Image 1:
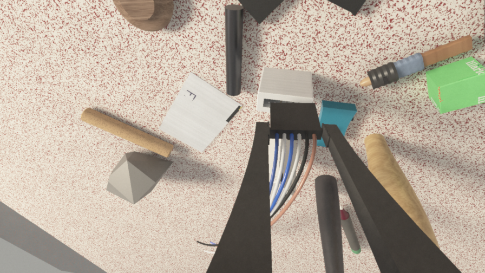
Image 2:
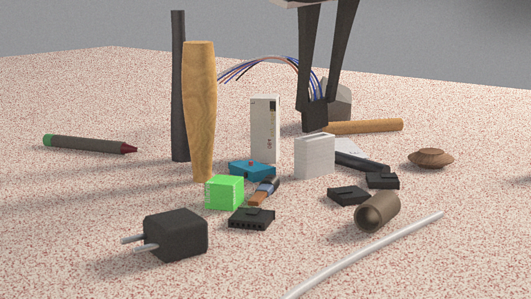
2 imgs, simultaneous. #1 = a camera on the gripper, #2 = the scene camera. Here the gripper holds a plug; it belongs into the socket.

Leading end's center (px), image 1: (292, 106)
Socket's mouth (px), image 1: (283, 105)
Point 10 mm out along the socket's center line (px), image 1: (283, 113)
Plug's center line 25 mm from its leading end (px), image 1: (295, 132)
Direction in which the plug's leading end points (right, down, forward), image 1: [0.08, -0.69, 0.72]
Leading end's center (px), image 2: (315, 128)
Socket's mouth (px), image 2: (314, 136)
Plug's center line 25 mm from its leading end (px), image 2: (314, 102)
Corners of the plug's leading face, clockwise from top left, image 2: (302, 132), (323, 124), (328, 125), (307, 133)
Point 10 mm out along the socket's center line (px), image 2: (314, 125)
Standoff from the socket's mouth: 9 mm
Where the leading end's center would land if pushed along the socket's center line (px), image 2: (315, 138)
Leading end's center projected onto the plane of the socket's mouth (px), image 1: (292, 99)
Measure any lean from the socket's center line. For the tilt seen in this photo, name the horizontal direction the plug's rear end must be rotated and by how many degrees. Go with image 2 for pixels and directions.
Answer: Right, 4°
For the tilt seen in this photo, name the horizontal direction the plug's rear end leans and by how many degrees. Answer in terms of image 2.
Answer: Left, 4°
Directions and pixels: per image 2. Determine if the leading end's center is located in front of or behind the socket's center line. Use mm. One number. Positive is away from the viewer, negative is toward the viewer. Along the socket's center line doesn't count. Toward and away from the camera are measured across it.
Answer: -8
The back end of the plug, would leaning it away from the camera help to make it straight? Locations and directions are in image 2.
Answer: Yes
